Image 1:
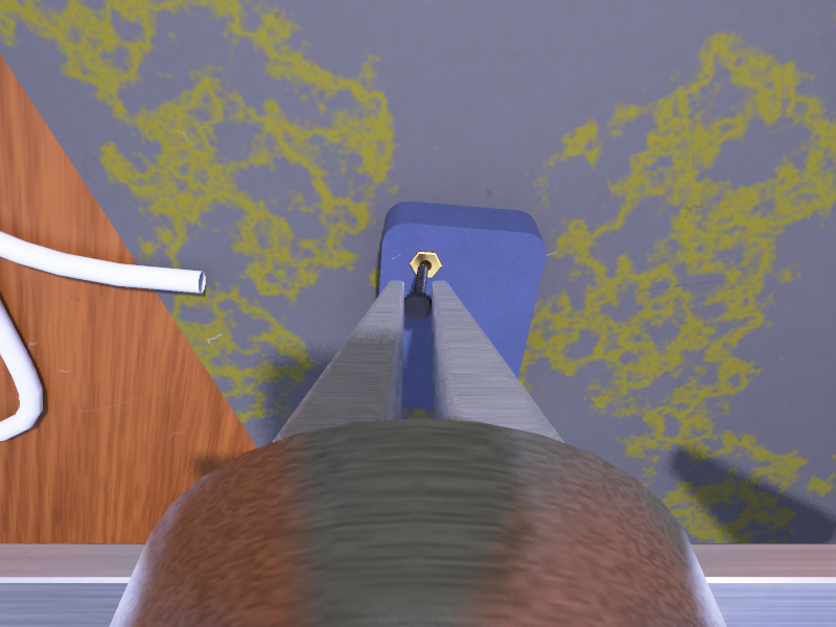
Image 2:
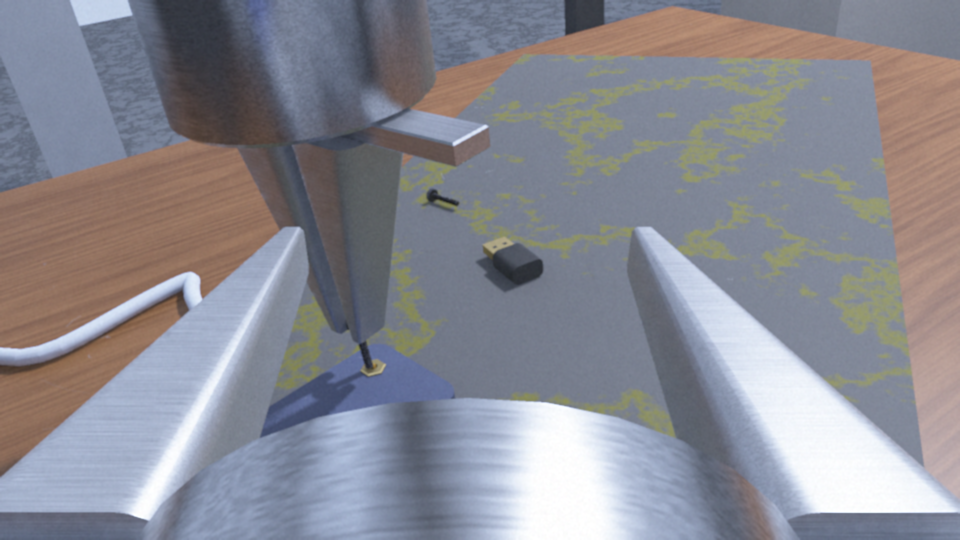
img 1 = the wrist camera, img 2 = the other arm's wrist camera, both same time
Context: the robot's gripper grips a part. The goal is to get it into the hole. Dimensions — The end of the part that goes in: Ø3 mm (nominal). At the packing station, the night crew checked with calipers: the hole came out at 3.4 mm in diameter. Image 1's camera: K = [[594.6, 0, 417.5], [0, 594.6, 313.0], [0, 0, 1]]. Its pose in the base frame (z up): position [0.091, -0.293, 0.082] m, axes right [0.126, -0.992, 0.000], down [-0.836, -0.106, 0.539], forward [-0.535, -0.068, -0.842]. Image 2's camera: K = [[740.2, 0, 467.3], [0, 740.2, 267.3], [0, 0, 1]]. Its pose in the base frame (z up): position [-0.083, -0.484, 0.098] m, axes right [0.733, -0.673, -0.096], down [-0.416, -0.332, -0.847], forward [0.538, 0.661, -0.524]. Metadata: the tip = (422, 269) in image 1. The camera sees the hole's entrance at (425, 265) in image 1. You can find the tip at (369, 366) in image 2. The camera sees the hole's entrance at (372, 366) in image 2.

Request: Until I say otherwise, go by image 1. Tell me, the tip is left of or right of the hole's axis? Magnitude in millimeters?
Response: 1 mm left
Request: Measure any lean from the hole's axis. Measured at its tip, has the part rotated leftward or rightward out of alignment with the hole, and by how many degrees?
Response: Rightward, 5°
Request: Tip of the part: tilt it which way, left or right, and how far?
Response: 5° to the left
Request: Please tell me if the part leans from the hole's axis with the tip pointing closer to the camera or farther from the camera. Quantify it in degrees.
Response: 1 deg closer
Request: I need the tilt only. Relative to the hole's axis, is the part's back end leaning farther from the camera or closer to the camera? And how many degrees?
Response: 1 deg farther
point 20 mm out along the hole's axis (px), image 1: (426, 304)
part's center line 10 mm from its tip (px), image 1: (420, 288)
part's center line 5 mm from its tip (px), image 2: (365, 354)
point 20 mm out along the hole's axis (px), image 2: (363, 319)
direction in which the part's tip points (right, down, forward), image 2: [0.17, 0.86, 0.49]
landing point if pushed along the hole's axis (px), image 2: (369, 367)
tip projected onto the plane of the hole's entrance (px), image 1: (422, 268)
